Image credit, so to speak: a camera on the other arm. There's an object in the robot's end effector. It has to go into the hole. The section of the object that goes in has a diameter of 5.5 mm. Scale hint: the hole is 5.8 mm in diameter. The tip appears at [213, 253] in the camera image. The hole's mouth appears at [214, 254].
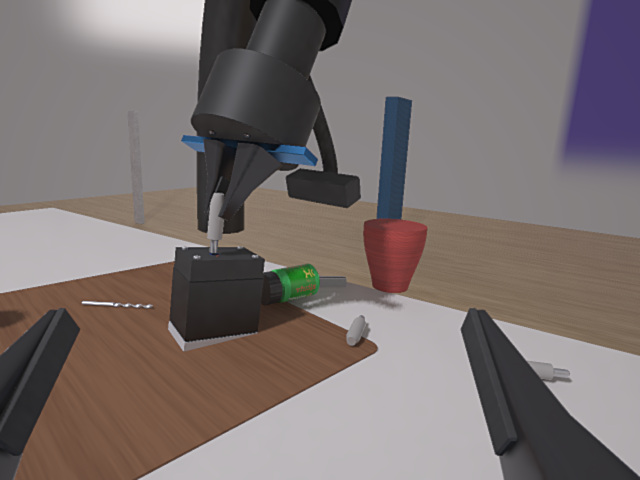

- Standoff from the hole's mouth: 1.2 mm
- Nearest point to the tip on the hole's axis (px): [215, 252]
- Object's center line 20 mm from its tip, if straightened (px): [215, 226]
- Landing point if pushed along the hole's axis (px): [213, 254]
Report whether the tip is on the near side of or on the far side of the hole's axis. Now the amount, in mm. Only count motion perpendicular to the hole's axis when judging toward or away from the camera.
Can't tell exactly from this view: somewhere between 8.0 mm to the near side and 6.0 mm to the far side. I'd look again from closer, or from another side.
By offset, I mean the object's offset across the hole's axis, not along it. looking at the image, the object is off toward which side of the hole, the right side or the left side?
the left side
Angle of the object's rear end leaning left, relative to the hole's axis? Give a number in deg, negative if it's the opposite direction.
0
